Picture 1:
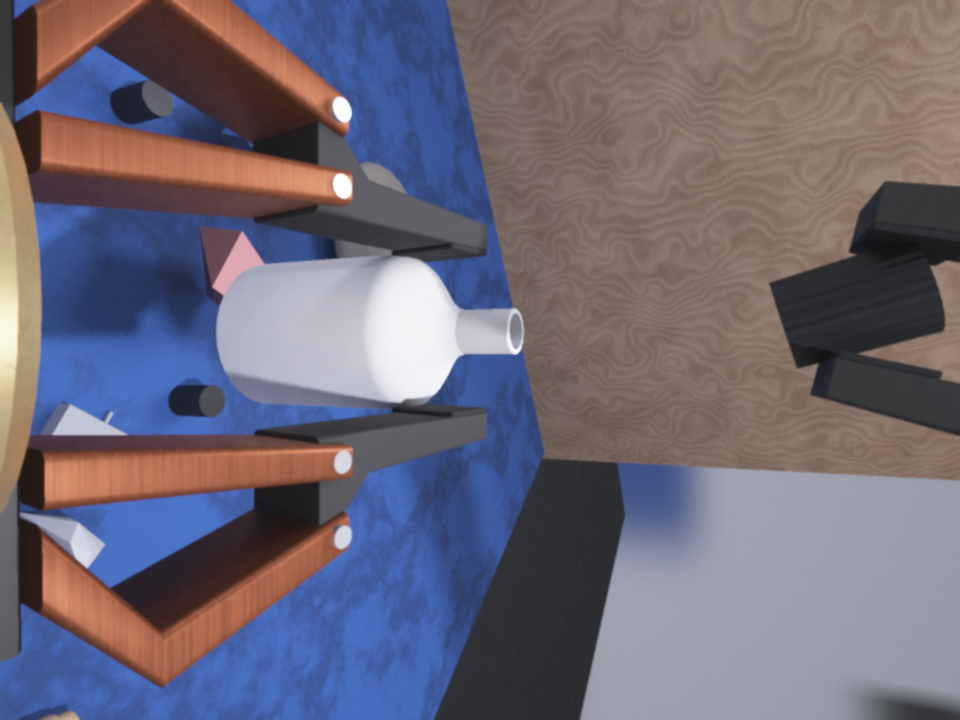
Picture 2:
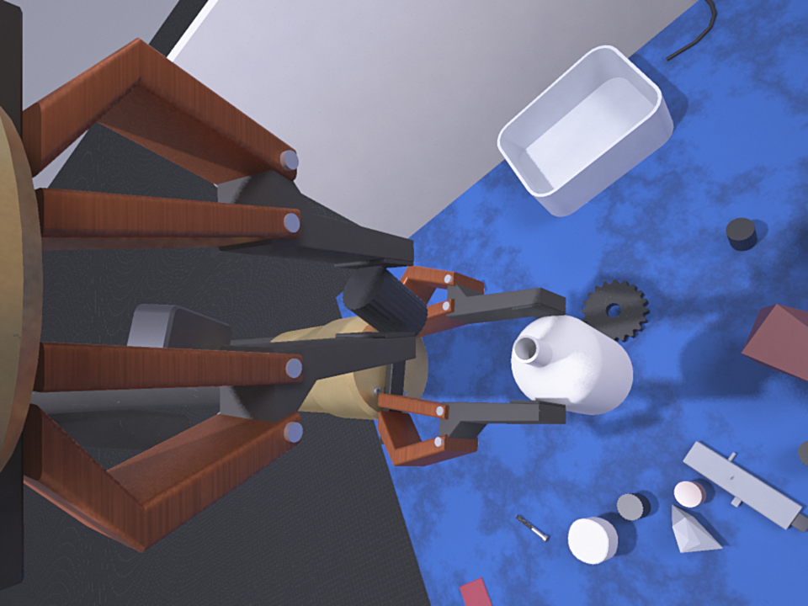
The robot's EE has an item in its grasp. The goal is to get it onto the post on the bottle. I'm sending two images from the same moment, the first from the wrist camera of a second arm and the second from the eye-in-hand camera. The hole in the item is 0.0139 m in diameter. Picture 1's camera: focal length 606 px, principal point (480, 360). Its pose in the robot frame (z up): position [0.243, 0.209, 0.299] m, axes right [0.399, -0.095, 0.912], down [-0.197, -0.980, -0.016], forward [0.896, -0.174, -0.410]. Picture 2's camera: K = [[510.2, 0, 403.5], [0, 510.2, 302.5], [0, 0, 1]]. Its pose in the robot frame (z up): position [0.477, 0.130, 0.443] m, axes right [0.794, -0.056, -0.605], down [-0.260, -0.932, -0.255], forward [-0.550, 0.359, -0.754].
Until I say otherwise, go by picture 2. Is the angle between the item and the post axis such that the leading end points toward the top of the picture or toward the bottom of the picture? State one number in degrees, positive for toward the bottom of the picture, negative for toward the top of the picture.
15

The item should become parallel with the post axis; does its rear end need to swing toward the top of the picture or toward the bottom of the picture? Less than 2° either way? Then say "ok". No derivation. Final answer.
Down

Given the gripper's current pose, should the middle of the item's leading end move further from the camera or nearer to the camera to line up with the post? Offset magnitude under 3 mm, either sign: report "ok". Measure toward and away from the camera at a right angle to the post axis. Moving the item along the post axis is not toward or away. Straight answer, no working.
Nearer

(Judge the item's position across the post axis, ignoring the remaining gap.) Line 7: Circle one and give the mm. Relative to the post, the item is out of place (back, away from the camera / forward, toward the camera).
Back, away from the camera, 15.1 mm

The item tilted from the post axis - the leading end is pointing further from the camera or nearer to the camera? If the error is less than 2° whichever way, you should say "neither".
Nearer

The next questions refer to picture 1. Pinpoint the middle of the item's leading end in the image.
(782, 325)

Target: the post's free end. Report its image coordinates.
(515, 331)

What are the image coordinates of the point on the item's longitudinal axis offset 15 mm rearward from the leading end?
(867, 301)

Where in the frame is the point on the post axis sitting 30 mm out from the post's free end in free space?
(630, 330)

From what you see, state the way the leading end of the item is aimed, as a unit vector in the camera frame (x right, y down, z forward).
[-0.86, 0.28, 0.43]

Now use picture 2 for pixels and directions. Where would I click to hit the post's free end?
(525, 348)

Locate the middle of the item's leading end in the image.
(407, 321)

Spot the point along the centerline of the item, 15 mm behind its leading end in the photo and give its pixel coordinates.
(380, 299)

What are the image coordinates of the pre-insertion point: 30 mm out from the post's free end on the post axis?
(492, 336)

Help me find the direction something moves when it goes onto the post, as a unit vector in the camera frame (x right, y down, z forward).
[0.61, 0.23, 0.76]

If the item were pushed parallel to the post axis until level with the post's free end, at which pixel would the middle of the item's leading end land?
(491, 349)

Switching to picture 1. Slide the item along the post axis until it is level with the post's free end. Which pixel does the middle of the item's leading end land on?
(492, 329)

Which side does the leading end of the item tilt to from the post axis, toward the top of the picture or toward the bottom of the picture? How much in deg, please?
17° down
